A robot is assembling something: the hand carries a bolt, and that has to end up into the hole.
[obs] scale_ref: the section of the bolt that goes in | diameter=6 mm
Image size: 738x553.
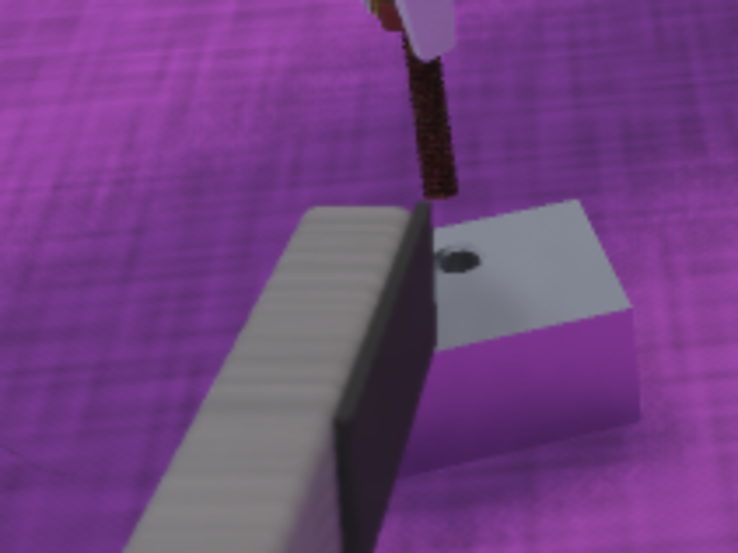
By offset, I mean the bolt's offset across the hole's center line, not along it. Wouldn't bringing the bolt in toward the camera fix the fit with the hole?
Yes

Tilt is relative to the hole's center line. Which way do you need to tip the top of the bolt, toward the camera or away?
toward

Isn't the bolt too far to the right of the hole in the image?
No
